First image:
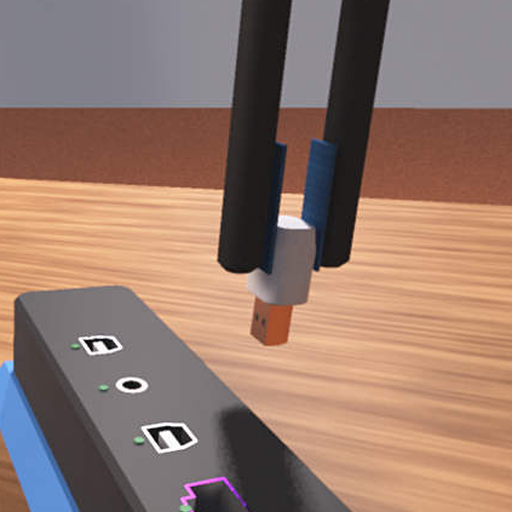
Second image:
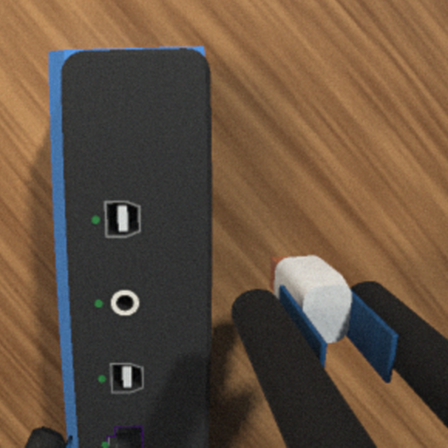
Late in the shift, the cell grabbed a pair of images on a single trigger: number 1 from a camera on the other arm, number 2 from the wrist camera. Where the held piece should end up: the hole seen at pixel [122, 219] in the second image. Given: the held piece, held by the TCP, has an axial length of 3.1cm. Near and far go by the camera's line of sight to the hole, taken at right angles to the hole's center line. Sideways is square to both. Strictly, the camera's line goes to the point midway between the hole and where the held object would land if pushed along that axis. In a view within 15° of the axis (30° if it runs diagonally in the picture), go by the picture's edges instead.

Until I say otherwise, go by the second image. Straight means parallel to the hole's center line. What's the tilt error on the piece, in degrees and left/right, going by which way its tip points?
2° left
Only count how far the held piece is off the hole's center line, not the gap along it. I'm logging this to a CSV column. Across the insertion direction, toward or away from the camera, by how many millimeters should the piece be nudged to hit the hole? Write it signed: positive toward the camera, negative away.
29.0
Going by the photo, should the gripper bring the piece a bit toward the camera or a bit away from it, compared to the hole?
A bit toward the camera, 29.0 mm.
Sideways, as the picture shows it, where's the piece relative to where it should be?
Too far right
